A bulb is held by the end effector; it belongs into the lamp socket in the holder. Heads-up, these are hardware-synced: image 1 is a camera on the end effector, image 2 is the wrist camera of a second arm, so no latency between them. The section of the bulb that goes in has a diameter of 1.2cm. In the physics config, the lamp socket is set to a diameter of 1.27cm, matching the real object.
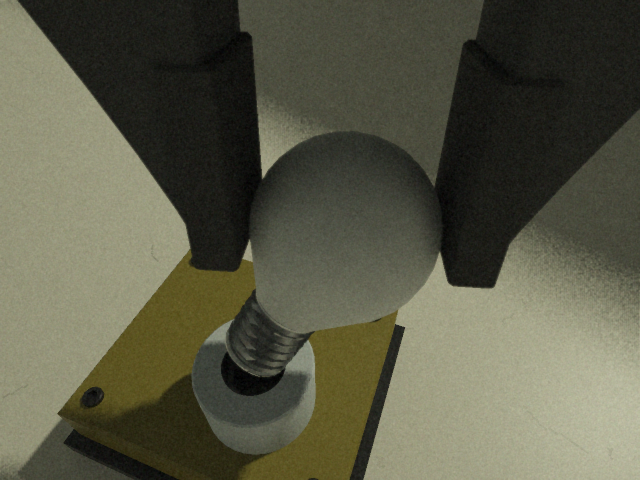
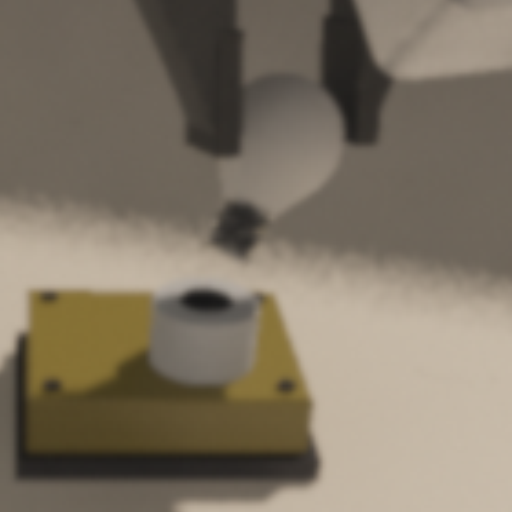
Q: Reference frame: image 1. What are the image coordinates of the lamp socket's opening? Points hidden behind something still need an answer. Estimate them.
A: [253, 364]
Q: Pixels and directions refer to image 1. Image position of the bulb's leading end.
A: [255, 348]
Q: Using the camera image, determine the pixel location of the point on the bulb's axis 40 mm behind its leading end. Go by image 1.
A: [397, 157]
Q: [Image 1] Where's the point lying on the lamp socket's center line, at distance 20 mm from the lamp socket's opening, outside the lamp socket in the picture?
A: [239, 305]
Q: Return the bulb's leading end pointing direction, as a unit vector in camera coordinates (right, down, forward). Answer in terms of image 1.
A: [-0.53, 0.73, 0.43]
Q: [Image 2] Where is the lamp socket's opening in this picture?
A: [206, 299]
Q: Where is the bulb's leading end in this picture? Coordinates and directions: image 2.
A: [225, 256]
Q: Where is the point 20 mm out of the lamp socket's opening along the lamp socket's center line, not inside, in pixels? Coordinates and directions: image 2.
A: [213, 216]
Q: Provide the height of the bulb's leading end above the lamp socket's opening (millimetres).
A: 11.8 mm
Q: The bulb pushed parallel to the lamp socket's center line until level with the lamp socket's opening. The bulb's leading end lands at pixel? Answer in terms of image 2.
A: [220, 304]
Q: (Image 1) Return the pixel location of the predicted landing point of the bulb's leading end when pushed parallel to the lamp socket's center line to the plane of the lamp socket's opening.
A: [262, 379]
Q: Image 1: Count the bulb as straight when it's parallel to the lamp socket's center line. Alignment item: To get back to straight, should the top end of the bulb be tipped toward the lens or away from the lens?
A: The top end should be tipped 4° toward the lens.
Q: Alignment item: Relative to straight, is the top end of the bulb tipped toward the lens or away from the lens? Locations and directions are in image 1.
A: The top end is tipped 4° away from the lens.
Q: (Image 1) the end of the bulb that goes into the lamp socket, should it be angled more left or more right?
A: right
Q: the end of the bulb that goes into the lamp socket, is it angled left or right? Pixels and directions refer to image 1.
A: left
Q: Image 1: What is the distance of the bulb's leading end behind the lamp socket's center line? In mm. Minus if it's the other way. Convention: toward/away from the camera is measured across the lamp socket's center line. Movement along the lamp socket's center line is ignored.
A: -3.7
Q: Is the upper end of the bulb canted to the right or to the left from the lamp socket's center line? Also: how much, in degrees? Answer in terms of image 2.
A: right, 20°
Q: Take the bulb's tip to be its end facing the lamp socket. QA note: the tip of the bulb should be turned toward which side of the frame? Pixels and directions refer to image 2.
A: Right
